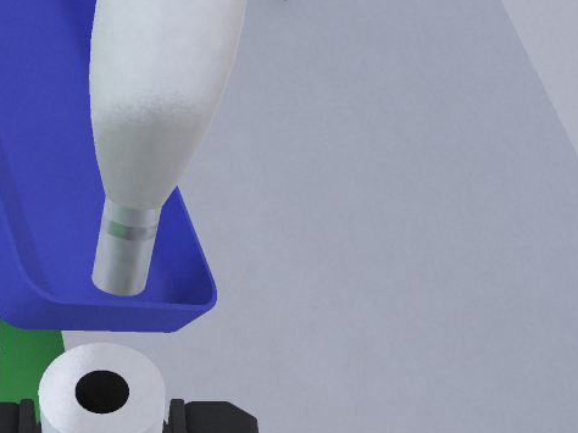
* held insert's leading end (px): [118, 283]
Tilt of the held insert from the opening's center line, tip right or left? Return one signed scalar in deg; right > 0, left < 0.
-9
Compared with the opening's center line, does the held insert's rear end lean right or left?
right
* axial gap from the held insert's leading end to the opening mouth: 11.9 mm
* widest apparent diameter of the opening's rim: 54 px
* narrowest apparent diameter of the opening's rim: 44 px
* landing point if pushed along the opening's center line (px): [116, 379]
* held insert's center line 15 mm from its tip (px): [156, 82]
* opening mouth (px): [102, 391]
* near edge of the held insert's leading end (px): [119, 296]
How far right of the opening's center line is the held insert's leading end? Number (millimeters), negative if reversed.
+1.2
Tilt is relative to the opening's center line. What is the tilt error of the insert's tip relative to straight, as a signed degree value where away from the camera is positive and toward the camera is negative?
-20°
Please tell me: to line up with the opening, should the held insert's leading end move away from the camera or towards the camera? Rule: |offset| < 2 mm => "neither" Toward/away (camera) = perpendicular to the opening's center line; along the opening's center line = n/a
neither
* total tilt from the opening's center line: 22°
